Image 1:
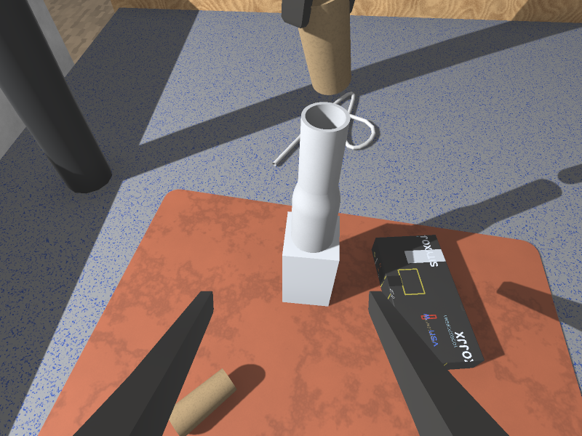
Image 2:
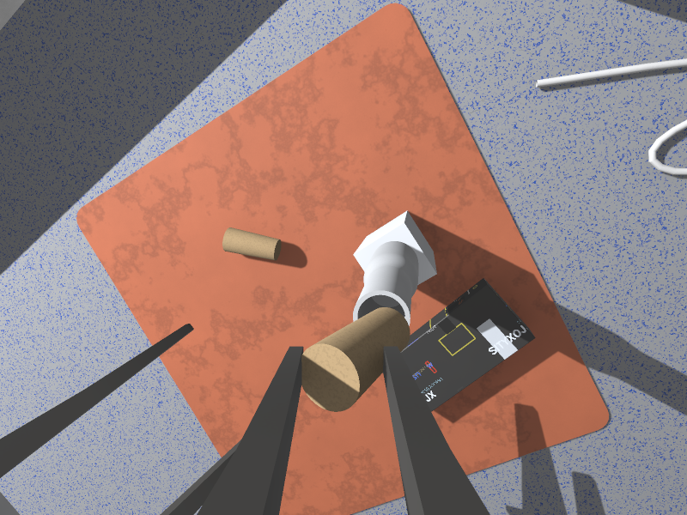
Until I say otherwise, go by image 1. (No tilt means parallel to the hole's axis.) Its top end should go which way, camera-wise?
Away from the camera.
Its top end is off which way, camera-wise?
Toward the camera.
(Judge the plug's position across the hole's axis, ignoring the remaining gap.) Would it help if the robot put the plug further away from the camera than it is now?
No
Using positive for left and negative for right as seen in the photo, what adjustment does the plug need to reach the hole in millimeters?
+0.7 mm
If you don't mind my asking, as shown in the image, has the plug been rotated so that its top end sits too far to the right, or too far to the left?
Its top end sits 11° too far to the left.
